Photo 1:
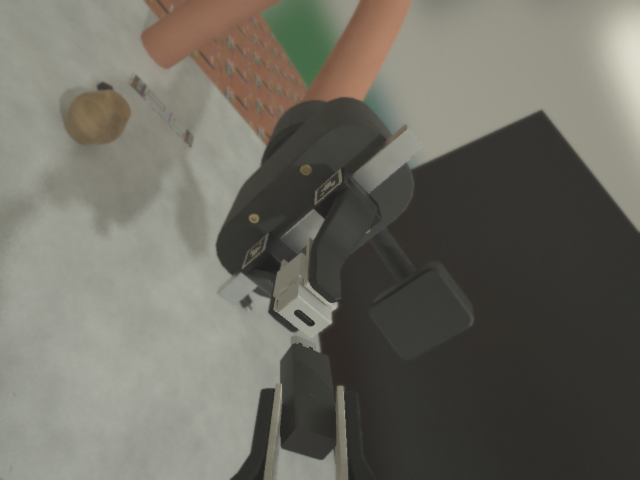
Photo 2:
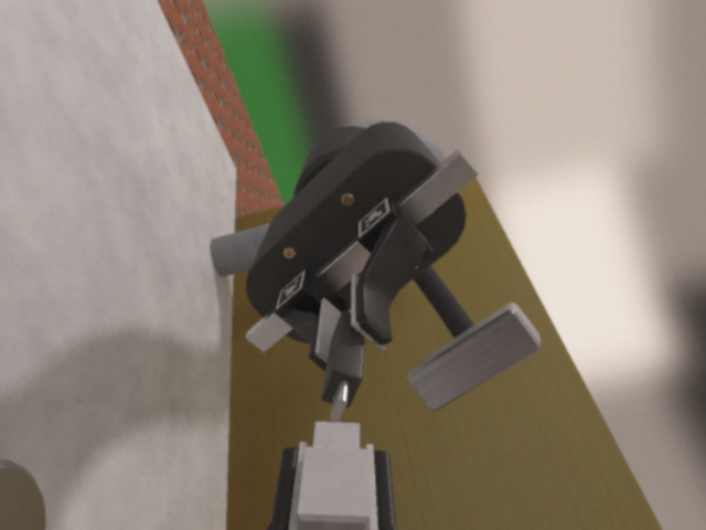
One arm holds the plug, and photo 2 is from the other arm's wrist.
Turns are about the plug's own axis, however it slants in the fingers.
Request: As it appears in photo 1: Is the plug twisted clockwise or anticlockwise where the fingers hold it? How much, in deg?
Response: clockwise, 29 degrees
